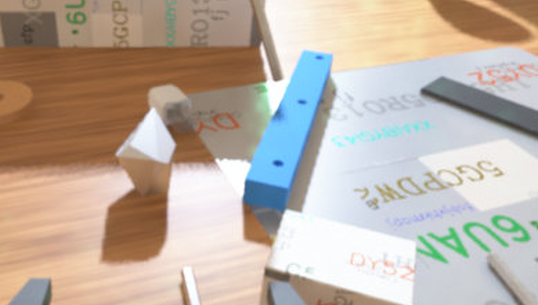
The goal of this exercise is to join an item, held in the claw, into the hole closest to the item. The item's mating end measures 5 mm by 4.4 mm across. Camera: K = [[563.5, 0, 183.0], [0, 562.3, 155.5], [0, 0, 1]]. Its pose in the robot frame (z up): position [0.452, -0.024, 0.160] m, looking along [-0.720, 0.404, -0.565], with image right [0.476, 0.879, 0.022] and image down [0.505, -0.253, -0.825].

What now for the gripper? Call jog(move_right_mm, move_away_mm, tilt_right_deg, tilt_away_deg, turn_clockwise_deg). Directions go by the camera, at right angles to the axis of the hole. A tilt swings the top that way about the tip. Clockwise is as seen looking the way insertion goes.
jog(4.5, -8.2, 23, -14, -15)
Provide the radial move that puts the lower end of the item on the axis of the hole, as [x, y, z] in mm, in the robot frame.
[9.2, -1.9, 0.0]
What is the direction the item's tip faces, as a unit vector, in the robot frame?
[0.42, 0.15, -0.89]
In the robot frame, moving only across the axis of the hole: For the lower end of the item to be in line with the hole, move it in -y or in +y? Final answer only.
-y
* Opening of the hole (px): (278,163)
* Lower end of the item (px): (279,81)
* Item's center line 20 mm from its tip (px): (266,36)
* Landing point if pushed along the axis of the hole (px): (269,152)
